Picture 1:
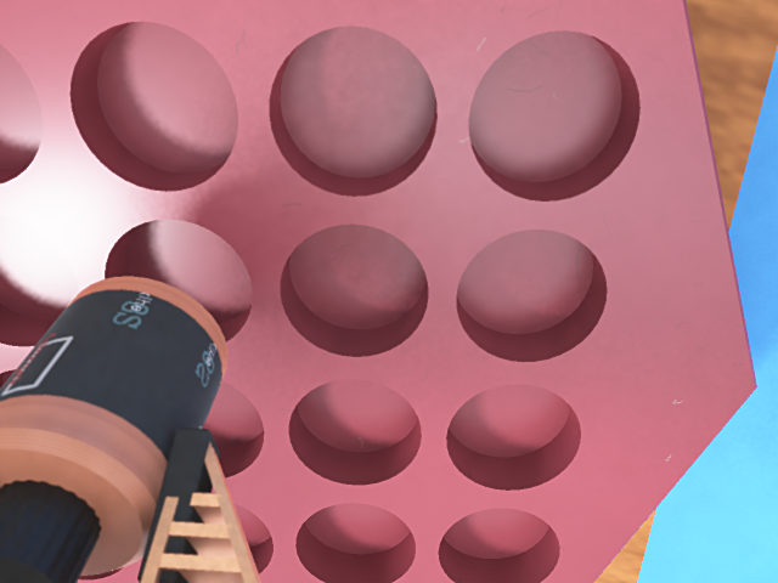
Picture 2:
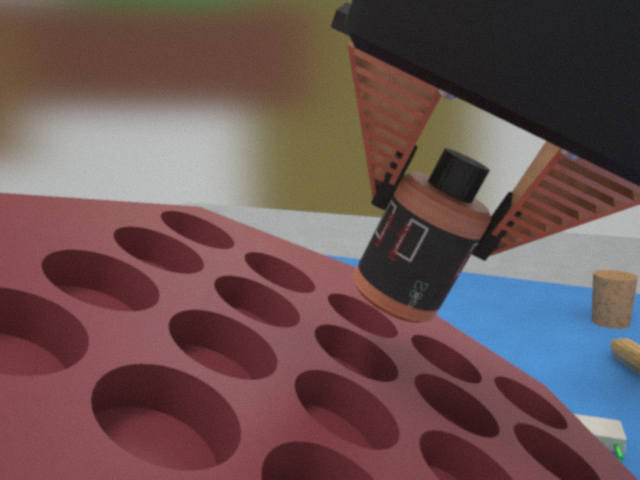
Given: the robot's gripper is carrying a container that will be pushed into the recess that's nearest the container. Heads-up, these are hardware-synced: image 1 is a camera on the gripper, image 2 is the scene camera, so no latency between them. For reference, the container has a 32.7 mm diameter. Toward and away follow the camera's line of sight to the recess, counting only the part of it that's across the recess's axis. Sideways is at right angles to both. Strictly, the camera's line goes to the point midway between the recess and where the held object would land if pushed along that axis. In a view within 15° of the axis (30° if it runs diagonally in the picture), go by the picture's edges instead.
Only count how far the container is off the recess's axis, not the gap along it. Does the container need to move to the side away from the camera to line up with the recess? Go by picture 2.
No
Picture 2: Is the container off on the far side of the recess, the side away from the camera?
Yes
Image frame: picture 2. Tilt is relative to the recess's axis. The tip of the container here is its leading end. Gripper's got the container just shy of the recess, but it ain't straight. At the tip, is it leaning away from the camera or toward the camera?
Away
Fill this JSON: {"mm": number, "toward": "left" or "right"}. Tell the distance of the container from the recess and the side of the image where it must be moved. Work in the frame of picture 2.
{"mm": 1.7, "toward": "left"}
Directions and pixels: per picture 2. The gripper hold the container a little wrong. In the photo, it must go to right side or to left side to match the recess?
Left side
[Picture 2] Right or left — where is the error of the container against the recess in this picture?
Right
